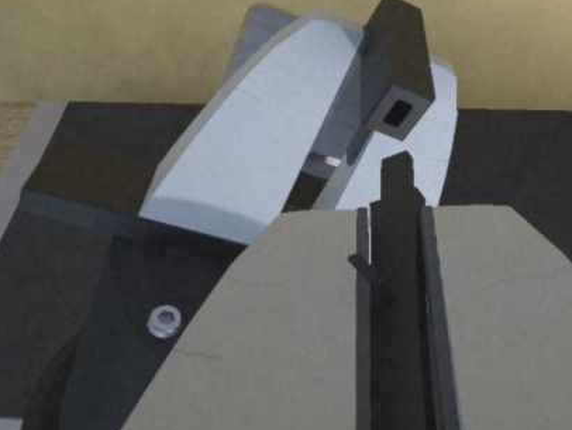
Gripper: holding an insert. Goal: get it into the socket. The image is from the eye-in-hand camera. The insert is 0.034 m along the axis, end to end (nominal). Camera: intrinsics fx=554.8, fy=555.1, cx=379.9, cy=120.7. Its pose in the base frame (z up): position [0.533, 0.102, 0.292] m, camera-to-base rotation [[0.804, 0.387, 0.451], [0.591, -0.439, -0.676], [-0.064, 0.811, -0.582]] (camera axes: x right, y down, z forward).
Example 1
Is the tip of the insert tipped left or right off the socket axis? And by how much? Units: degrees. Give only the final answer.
2 degrees right
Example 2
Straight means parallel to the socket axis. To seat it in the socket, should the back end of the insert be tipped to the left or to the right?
right
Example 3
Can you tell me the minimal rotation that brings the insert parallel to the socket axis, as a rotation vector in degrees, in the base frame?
[-2, 1, 0]
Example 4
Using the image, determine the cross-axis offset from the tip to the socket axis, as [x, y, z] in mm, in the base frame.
[-0.5, 1.3, -0.4]
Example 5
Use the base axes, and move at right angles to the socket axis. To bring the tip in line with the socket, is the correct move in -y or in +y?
+y
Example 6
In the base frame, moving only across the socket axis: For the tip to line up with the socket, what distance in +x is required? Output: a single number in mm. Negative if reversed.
-1
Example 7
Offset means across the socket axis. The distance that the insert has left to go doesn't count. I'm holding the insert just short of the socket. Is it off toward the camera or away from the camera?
It's off away from the camera.
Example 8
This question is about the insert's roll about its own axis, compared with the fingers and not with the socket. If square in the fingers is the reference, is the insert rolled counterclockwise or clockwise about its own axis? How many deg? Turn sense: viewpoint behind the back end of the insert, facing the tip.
28 degrees counterclockwise
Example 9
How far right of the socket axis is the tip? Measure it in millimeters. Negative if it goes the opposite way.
0
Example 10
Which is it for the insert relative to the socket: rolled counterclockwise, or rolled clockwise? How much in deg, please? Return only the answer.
32 degrees clockwise
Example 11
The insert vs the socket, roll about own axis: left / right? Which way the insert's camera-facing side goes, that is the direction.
Right
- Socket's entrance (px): (397, 114)
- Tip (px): (397, 158)
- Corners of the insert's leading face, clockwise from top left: (380, 159), (407, 149), (414, 158), (387, 168)
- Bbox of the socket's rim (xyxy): [382, 99, 413, 128]
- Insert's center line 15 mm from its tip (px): (398, 265)
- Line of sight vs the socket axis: 39 degrees
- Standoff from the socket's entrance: 7 mm
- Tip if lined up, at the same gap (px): (400, 150)
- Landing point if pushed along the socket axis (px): (394, 122)
